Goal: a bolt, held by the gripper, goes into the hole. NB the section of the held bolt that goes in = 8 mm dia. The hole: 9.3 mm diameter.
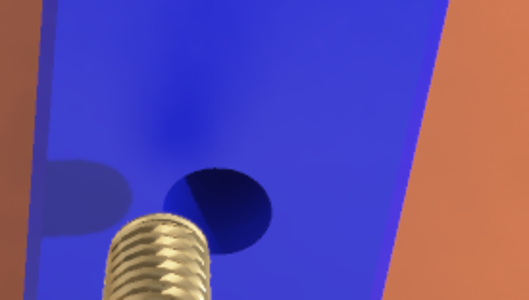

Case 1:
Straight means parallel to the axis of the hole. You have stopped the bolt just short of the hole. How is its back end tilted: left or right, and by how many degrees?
Right, 4°
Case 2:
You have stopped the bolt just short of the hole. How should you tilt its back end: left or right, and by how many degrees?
Left, 4°
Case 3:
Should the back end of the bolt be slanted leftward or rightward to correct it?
It should be slanted leftward.
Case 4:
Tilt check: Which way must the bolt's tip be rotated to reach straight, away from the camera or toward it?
The tip must be rotated 3° toward the camera.
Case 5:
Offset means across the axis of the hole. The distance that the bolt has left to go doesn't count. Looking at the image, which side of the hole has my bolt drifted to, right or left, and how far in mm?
Left, 4 mm
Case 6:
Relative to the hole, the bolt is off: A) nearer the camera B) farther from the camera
A
